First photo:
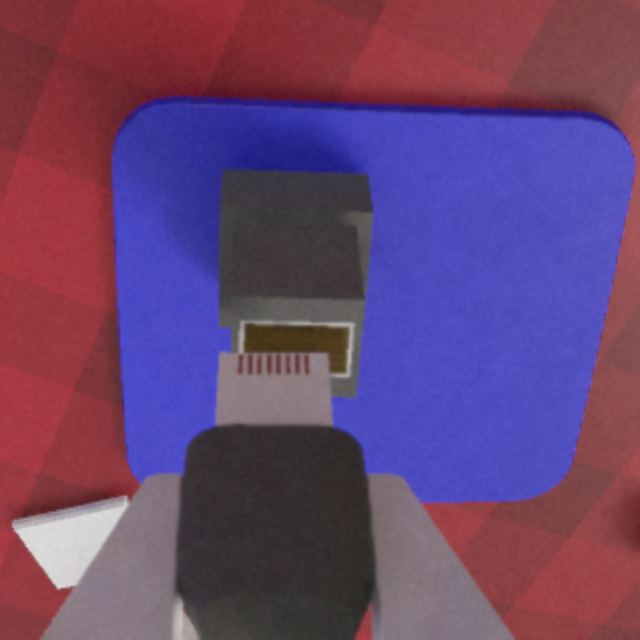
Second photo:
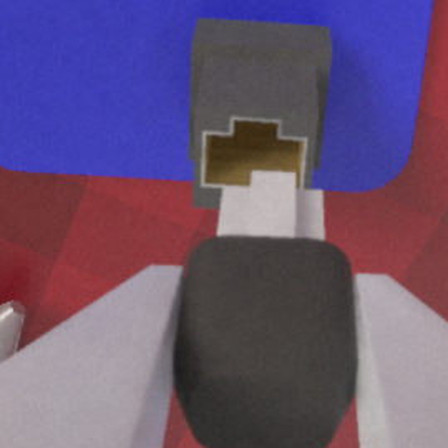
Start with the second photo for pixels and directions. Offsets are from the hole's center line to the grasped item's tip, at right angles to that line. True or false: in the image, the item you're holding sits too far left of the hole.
False
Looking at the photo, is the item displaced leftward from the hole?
No
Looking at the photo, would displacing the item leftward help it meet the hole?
Yes
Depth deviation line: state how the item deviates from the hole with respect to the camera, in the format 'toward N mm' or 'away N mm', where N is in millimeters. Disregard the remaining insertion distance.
away 2.3 mm
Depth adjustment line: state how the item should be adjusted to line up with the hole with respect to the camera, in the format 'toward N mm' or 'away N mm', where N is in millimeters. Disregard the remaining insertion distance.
toward 2.3 mm
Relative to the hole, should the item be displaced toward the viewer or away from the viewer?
Toward the viewer
